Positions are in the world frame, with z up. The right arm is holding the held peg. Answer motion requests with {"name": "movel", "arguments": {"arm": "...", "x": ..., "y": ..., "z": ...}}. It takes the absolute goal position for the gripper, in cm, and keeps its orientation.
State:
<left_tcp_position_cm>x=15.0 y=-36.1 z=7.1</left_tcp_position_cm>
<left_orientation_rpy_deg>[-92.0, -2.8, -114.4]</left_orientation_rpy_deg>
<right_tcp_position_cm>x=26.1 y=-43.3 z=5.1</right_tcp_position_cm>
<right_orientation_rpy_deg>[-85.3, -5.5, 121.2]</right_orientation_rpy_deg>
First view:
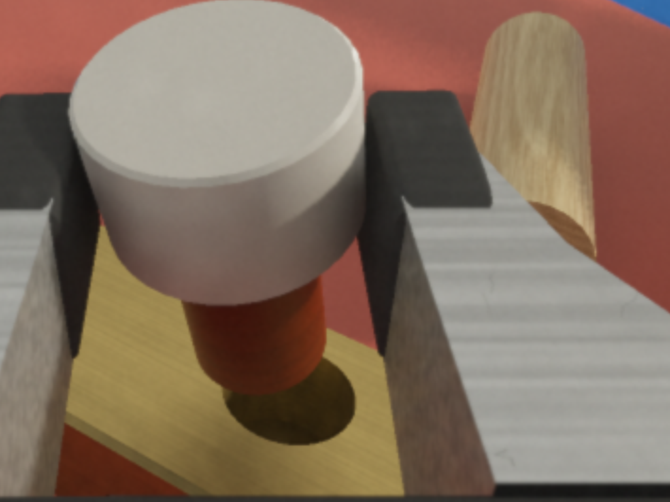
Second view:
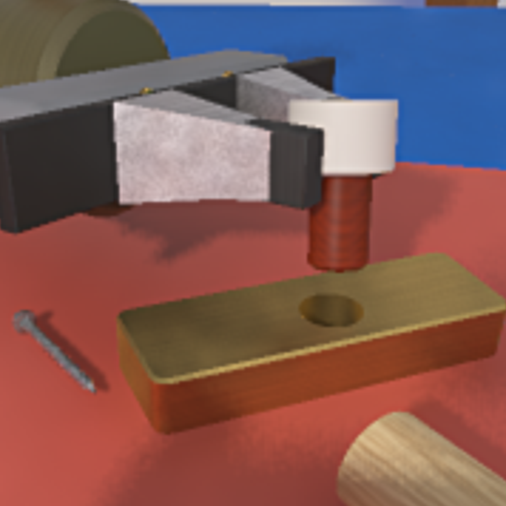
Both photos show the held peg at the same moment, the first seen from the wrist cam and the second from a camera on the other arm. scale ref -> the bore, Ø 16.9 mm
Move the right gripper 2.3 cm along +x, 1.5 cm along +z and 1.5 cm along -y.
{"name": "movel", "arguments": {"arm": "right", "x": 28.4, "y": -44.8, "z": 6.6}}

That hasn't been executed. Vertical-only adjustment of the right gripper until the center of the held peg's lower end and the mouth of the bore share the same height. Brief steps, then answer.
Now at x=26.1 y=-43.3 z=5.1
Move by x=0.0 y=0.0 z=-1.0
x: 26.1 + 0.0 = 26.1
y: -43.3 + 0.0 = -43.3
z: 5.1 - 1.0 = 4.1
=> {"name": "movel", "arguments": {"arm": "right", "x": 26.1, "y": -43.3, "z": 4.1}}
